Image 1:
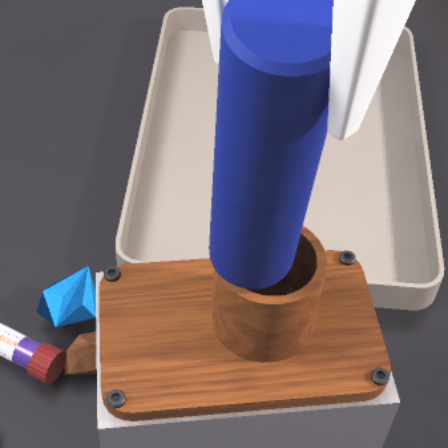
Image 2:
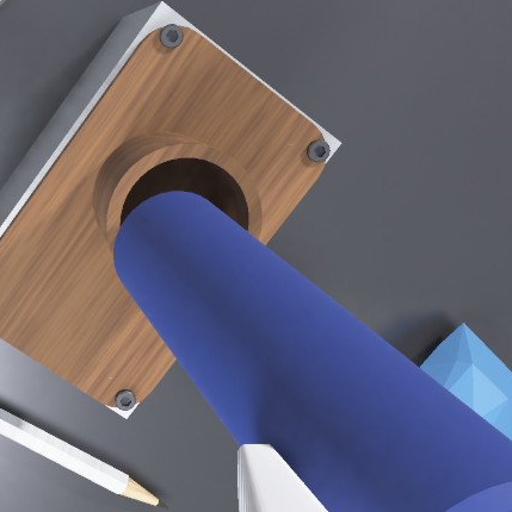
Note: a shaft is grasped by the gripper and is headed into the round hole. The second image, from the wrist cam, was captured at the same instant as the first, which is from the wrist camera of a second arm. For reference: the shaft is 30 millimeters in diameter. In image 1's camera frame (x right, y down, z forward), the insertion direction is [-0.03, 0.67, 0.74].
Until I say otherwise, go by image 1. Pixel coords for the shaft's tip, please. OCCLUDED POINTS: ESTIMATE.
x=251, y=252

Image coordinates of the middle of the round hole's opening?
x=270, y=258

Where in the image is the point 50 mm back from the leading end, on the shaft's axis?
x=263, y=177

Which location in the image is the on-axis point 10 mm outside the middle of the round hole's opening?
x=272, y=239

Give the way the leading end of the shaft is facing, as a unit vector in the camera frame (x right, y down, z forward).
[-0.04, 0.49, 0.87]

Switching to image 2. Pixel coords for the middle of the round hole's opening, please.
x=184, y=222

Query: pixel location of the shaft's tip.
x=168, y=245

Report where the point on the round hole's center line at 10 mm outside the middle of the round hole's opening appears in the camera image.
x=193, y=230

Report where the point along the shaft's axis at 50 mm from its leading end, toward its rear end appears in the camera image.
x=254, y=336

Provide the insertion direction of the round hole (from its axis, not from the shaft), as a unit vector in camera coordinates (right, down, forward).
[-0.08, -0.24, 0.97]

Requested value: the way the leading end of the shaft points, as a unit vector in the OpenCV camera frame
[-0.24, -0.37, 0.90]

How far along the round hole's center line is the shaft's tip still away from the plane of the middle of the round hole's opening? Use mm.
2.9 mm

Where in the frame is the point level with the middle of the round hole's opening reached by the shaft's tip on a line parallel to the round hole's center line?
x=166, y=243

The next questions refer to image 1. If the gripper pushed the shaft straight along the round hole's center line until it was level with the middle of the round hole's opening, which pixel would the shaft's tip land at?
x=250, y=257

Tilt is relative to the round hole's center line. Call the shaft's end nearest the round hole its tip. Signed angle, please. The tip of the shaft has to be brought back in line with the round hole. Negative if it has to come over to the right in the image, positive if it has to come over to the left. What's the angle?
-2°

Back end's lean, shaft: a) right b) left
a

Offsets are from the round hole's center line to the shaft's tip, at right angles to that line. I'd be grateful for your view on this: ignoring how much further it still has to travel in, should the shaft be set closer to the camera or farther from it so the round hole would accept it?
farther

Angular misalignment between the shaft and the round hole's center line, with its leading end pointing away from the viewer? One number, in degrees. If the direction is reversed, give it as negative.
12

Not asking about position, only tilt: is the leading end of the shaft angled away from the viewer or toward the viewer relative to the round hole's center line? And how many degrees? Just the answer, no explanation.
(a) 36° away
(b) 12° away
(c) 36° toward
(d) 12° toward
b

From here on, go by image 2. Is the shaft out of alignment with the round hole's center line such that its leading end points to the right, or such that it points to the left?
left
